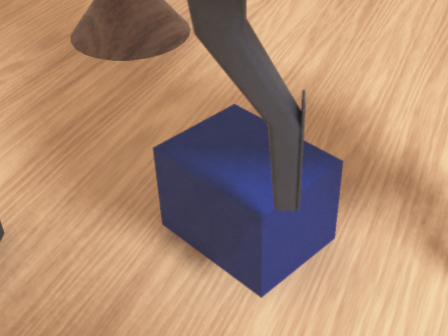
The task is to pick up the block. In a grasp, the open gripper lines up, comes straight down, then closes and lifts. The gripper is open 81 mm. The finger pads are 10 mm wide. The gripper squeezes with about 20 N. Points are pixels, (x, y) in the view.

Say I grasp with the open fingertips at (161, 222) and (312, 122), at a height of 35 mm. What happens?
It's held firmly, and lifts cleanly.
